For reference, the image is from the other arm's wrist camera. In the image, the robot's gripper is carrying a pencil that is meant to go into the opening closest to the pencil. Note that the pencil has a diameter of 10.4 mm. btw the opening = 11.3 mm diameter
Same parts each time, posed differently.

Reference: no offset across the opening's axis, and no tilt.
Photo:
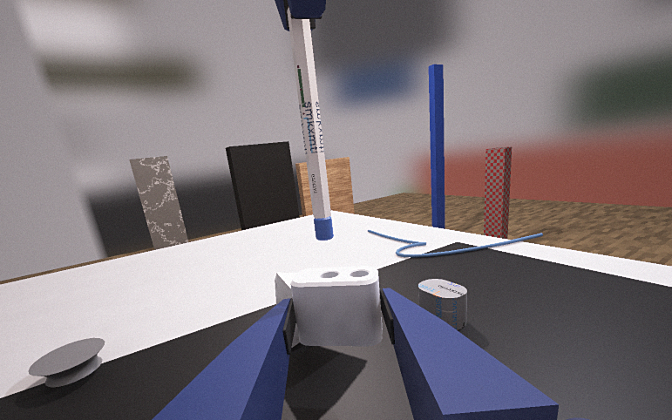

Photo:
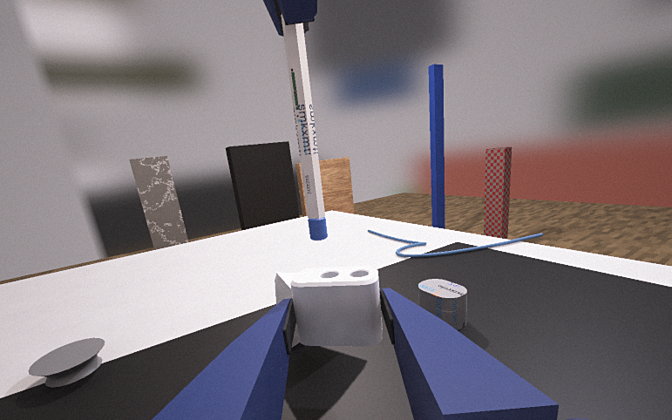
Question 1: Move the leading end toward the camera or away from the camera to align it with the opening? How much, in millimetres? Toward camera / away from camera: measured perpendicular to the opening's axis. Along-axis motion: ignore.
Toward, 3 mm
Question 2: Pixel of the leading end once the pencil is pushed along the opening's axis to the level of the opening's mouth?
[323, 273]
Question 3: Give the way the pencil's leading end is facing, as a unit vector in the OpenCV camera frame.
[0.11, 0.96, 0.26]

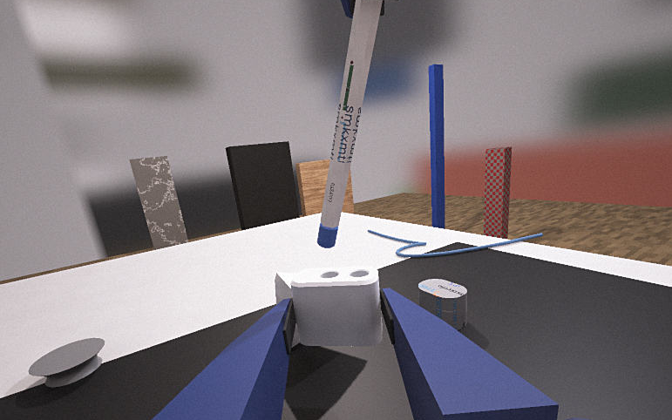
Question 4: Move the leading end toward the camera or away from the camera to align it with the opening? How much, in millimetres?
Away, 6 mm
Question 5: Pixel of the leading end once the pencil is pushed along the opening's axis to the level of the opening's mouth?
[329, 277]
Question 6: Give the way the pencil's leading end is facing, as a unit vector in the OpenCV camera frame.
[-0.16, 0.87, 0.47]

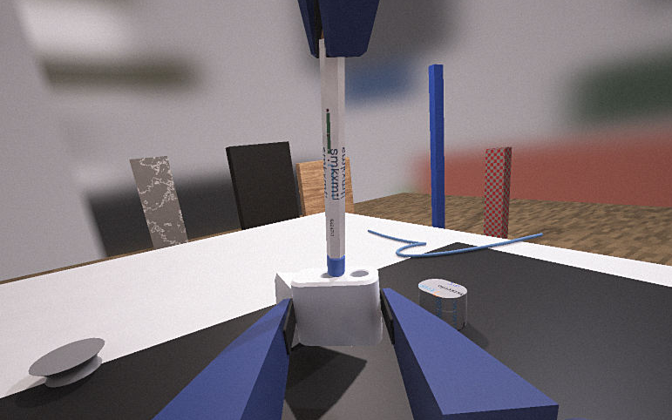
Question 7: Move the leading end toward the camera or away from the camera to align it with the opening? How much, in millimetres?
Away, 3 mm
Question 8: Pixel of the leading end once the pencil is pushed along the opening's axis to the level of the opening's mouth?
[336, 274]
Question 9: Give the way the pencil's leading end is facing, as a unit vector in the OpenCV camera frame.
[0.03, 0.87, 0.50]
